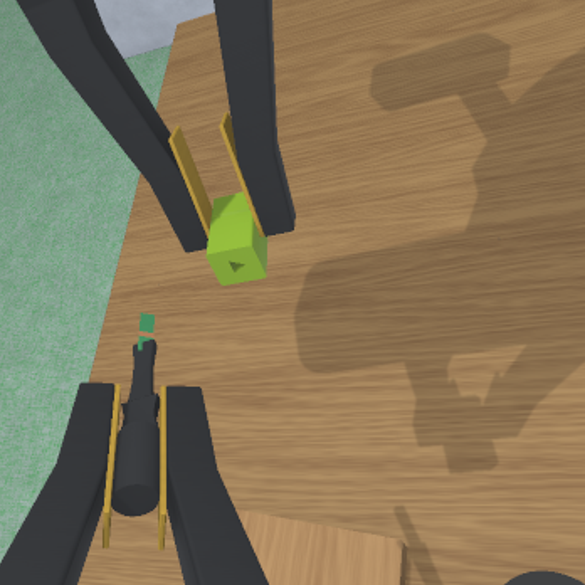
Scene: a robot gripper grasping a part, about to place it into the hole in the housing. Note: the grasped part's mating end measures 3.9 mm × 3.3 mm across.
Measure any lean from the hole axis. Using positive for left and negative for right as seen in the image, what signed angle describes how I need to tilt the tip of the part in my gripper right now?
-6°
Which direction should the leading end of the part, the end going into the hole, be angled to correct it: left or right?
right
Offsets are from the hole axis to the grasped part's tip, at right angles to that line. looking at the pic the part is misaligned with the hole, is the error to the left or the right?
to the left
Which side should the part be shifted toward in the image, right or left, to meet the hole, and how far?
Right, 21.6 mm
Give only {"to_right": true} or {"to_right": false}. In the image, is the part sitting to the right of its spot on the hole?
{"to_right": false}
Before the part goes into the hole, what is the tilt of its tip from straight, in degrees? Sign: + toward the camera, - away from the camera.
-17°
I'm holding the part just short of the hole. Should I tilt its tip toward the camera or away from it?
Toward the camera.
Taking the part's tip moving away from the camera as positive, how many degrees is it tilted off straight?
17°
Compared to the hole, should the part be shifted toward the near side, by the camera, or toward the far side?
Toward the near side, 14.6 mm.
